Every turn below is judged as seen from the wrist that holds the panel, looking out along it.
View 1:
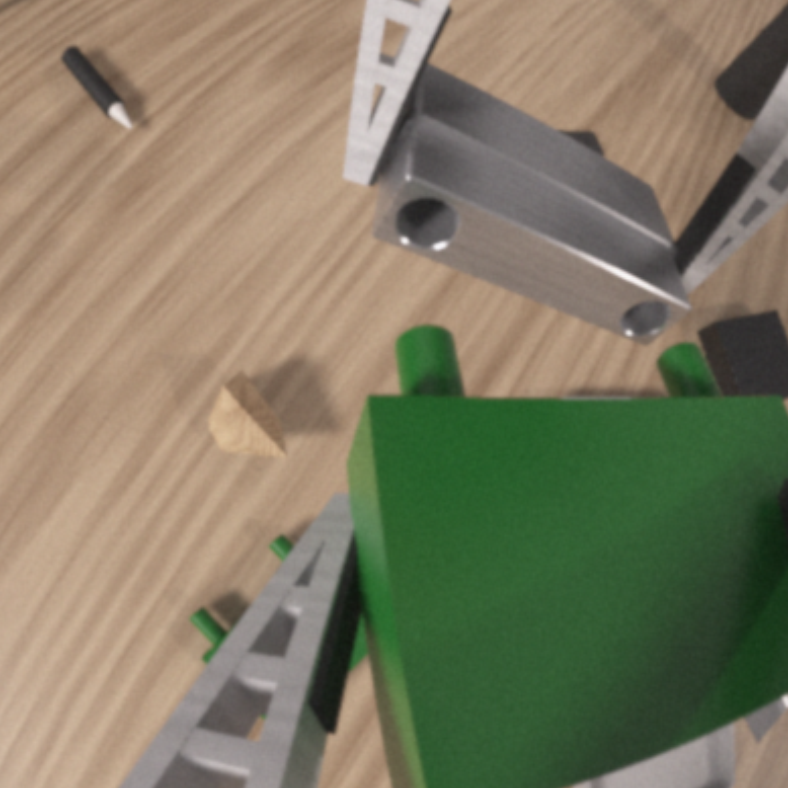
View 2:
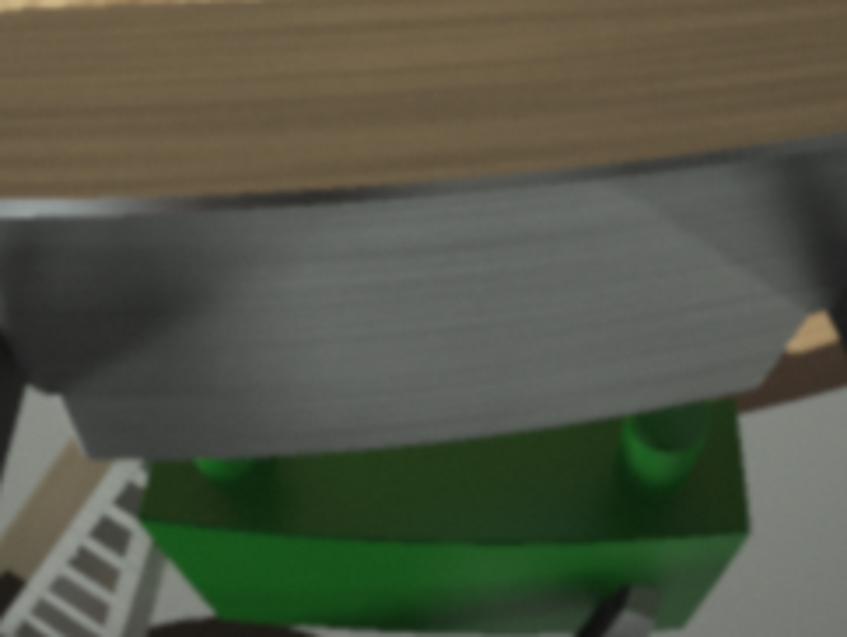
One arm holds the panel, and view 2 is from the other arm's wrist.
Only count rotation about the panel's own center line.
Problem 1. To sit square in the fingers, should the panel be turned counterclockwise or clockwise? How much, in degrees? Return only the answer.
22° counterclockwise
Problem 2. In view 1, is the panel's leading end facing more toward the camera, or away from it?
Away
